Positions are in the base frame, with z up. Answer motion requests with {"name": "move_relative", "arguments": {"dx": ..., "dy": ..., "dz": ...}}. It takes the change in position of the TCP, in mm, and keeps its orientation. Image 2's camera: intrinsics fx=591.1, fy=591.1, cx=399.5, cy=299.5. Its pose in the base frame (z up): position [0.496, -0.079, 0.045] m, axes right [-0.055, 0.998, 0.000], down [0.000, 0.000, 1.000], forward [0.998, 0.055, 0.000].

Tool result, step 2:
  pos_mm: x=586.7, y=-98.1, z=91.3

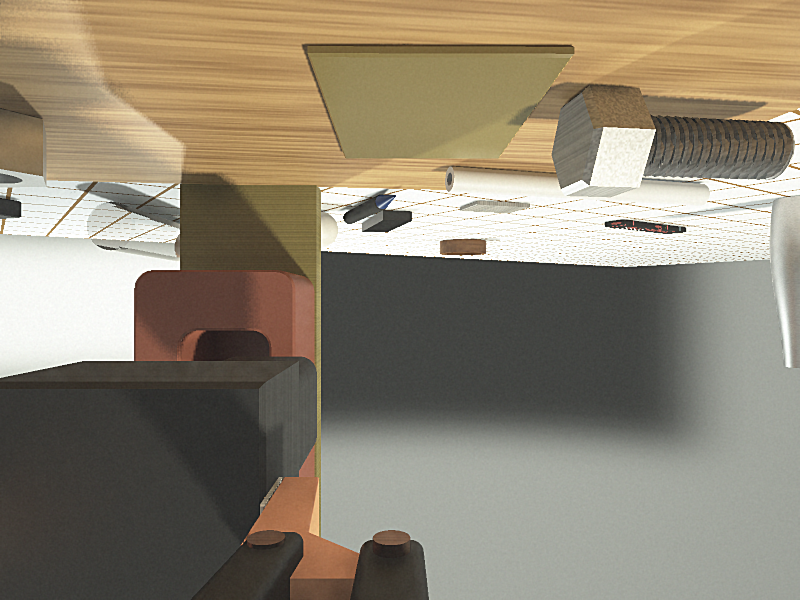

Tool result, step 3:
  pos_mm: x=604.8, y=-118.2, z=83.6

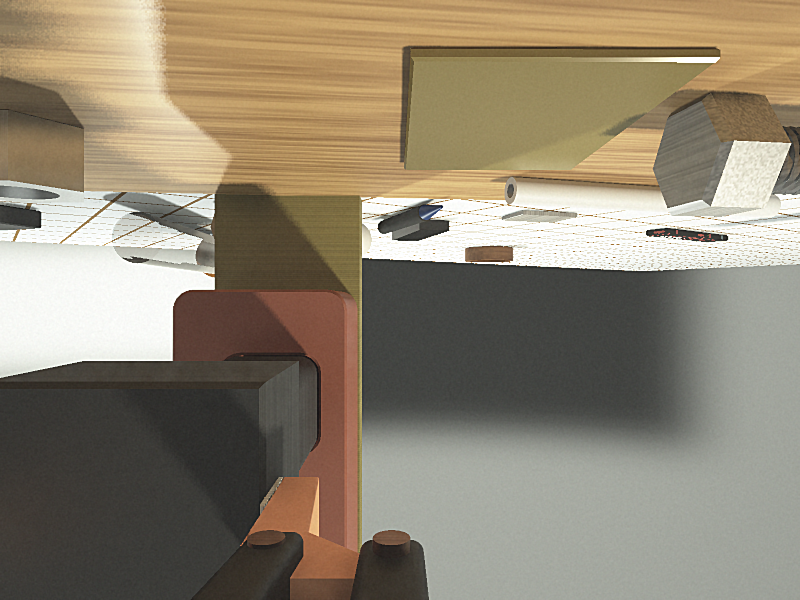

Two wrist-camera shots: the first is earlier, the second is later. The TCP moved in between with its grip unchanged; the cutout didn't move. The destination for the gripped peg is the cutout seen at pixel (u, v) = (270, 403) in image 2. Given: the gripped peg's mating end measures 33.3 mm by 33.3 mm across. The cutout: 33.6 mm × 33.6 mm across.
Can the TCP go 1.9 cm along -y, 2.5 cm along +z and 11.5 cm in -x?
{"name": "move_relative", "arguments": {"dx": -115.0, "dy": -19.0, "dz": 25.0}}
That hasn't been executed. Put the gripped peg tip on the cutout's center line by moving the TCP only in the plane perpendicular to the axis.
{"name": "move_relative", "arguments": {"dx": 0.0, "dy": 0.0, "dz": 0.1}}
